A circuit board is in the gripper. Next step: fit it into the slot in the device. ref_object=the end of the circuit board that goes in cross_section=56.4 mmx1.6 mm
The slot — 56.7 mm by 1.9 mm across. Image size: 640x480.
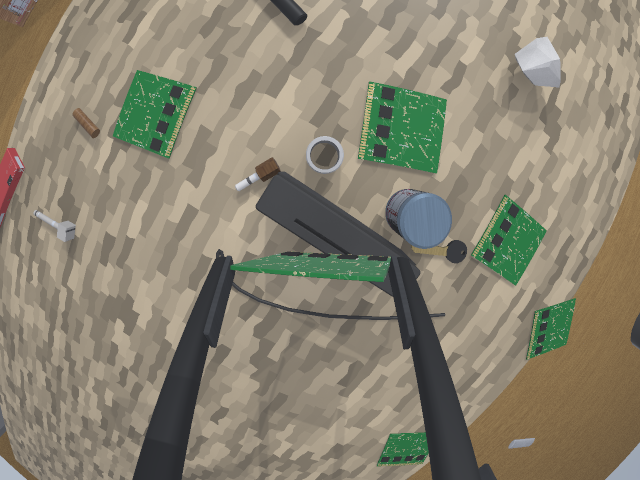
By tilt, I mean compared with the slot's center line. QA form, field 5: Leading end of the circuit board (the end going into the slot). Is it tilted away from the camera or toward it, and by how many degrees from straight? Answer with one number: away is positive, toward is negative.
14°
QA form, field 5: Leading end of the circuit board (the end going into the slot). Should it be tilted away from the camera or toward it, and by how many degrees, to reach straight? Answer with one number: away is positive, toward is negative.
-14°
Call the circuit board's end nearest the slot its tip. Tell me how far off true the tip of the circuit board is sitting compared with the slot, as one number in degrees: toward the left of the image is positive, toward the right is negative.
-14°
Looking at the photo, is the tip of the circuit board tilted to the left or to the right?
To the right.
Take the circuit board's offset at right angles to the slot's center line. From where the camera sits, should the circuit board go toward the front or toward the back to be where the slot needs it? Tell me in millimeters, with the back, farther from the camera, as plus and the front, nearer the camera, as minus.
-1.0 mm
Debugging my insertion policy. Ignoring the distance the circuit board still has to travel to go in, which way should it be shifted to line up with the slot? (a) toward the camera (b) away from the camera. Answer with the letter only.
a
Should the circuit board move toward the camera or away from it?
toward
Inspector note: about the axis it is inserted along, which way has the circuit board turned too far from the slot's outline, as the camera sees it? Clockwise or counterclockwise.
counterclockwise
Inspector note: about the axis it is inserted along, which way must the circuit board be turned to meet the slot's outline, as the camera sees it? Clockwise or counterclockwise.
clockwise
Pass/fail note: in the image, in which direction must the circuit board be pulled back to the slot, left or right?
Right
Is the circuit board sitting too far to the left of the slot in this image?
Yes
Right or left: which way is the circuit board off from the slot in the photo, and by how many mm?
Left, 0.9 mm
